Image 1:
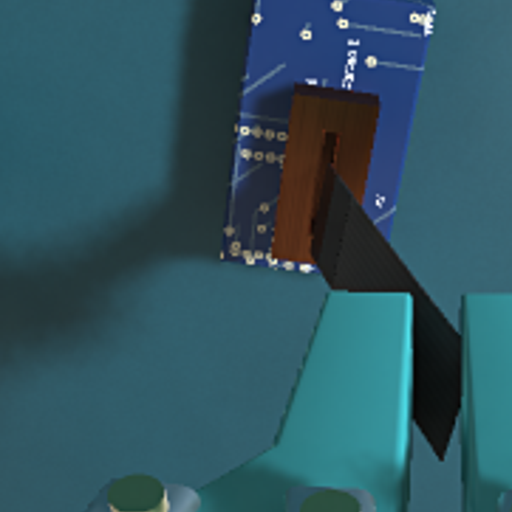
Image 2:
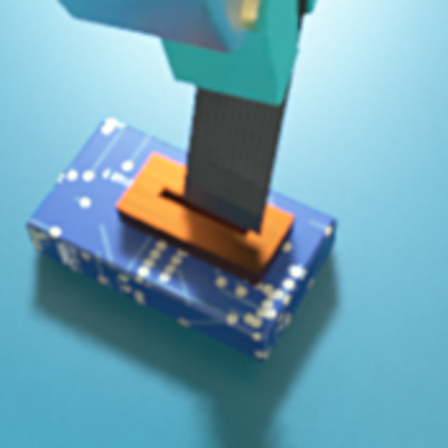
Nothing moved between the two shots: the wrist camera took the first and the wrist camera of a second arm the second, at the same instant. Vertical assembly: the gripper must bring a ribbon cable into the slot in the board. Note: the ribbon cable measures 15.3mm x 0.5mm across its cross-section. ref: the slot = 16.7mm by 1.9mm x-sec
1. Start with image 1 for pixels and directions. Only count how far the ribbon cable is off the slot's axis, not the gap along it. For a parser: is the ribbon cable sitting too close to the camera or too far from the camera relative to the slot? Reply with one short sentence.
It is too far from the camera.
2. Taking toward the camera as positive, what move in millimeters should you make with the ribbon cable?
3 mm
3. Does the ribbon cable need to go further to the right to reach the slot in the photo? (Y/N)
Y
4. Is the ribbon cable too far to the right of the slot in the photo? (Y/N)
N
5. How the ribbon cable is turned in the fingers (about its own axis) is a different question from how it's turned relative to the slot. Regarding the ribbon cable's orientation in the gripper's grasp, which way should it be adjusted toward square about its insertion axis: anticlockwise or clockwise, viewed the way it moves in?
Anticlockwise
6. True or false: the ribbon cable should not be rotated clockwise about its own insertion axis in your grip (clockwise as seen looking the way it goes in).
True
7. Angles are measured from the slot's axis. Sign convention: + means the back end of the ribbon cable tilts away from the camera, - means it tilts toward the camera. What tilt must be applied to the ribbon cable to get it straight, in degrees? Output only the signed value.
-3
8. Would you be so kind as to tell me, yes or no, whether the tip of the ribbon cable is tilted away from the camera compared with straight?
No
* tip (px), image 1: x=319, y=208
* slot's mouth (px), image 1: x=323, y=185
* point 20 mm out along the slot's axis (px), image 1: x=324, y=255
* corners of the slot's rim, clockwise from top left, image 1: x=325, y=133, x=338, y=135, x=321, y=235, x=309, y=233
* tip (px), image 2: x=220, y=215
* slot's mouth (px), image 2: x=204, y=211
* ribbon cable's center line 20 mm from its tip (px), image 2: x=236, y=118
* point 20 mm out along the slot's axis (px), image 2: x=197, y=140
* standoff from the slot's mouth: 1 mm
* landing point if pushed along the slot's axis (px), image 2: x=221, y=219
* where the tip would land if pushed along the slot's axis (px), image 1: x=319, y=205
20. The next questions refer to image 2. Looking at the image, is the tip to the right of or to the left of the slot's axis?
right
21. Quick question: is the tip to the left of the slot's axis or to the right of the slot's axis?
right
